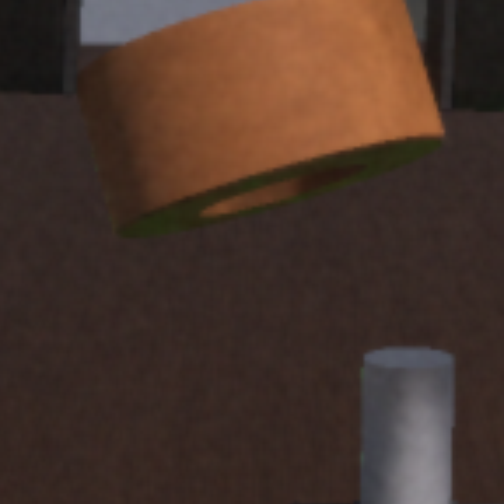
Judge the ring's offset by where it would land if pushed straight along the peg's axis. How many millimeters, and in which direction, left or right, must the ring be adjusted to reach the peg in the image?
10 mm, right

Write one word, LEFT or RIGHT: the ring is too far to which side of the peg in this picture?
LEFT

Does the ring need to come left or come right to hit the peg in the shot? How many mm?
Right, 10 mm

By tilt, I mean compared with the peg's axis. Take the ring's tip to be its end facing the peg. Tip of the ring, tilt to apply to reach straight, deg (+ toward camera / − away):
-12°

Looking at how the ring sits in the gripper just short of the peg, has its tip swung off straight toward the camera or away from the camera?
Its tip has swung 12° toward the camera.

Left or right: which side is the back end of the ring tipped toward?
Left

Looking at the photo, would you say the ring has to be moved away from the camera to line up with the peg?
Yes

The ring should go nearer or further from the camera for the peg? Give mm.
Further, 11 mm.
